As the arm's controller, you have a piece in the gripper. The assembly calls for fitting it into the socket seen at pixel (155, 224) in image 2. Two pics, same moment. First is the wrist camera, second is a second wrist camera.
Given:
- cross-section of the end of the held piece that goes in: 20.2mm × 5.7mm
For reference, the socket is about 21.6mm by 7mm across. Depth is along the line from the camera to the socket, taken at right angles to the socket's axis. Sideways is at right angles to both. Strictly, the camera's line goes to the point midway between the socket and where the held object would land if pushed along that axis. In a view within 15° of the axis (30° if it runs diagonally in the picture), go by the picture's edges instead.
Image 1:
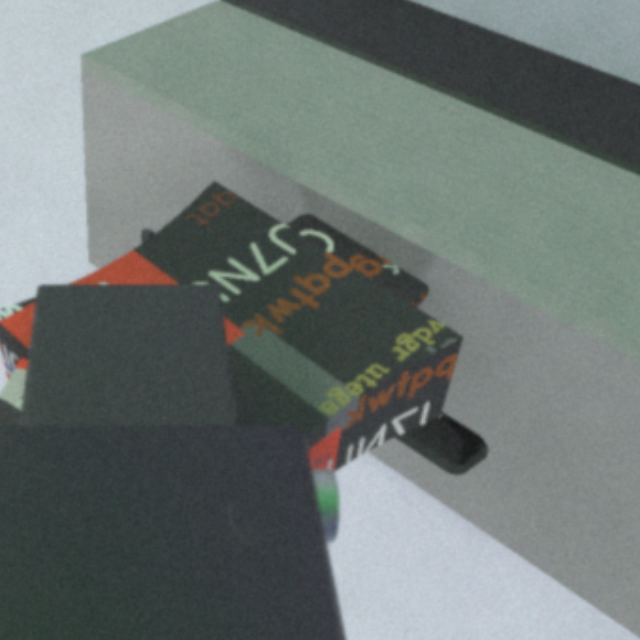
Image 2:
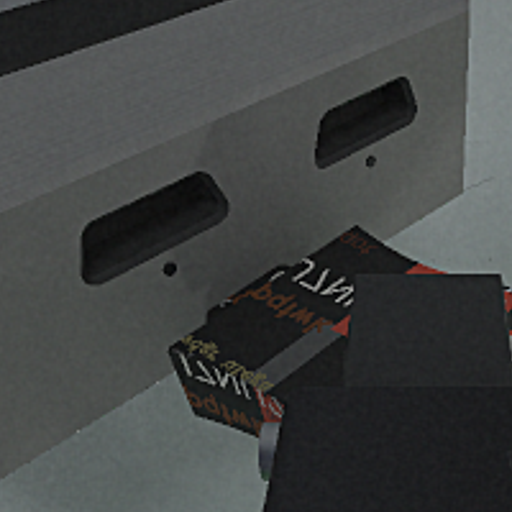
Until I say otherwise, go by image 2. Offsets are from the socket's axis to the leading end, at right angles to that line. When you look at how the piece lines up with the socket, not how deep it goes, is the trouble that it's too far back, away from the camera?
Yes

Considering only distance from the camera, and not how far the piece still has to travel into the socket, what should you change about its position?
Move it closer to the camera

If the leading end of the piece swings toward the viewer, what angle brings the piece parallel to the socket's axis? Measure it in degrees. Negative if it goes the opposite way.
+3.3

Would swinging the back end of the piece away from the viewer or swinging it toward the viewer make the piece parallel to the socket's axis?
Away

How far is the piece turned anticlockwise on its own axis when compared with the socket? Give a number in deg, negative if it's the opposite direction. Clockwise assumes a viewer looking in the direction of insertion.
0.0

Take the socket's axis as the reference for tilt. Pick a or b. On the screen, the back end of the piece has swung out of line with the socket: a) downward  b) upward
b
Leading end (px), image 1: (363, 264)
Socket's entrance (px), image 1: (405, 417)
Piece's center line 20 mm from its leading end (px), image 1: (245, 345)
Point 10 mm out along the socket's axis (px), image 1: (359, 455)
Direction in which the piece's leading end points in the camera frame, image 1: [0.77, -0.54, 0.34]
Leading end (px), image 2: (249, 300)
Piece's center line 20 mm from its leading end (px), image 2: (337, 344)
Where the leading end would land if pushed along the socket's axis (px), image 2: (245, 298)
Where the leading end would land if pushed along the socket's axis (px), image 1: (368, 261)

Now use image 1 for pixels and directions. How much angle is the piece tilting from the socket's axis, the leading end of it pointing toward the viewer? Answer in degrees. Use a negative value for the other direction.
+7.1

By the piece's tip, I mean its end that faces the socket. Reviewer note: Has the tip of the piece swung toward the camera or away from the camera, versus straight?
The tip has swung 7.1° toward the camera.
